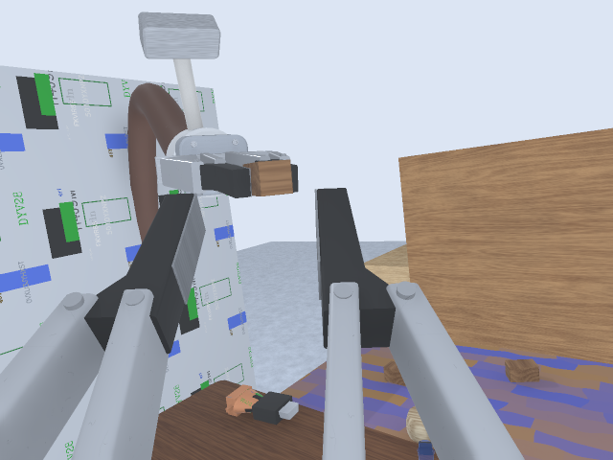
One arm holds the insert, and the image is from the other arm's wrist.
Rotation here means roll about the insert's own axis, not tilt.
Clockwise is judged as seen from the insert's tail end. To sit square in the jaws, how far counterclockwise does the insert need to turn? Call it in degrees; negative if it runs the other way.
0
